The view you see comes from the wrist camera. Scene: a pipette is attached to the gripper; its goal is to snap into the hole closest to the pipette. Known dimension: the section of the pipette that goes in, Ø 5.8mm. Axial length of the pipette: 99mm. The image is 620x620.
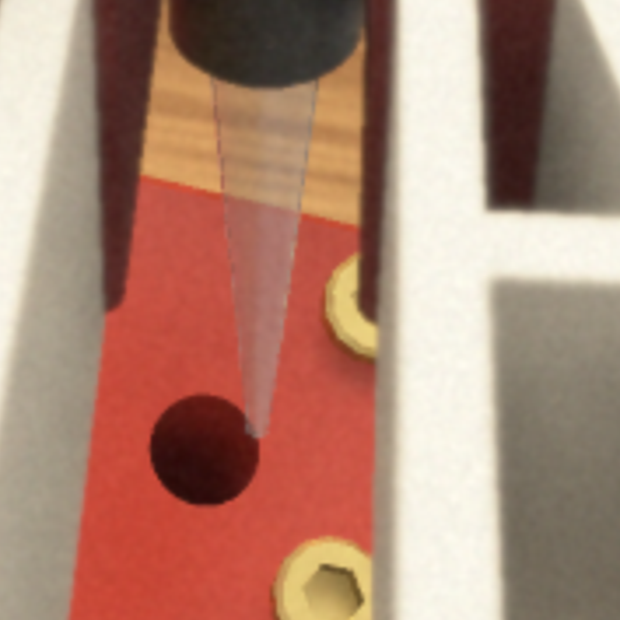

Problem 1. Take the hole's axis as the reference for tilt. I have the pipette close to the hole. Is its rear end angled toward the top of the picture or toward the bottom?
Top
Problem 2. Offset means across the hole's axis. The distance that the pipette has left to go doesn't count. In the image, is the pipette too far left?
No
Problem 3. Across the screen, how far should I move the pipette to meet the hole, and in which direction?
1.5 mm to the left
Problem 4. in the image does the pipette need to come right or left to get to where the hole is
left
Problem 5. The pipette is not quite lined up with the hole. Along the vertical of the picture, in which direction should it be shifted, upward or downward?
Upward
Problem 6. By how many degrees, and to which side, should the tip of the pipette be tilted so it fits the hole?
9° to the left
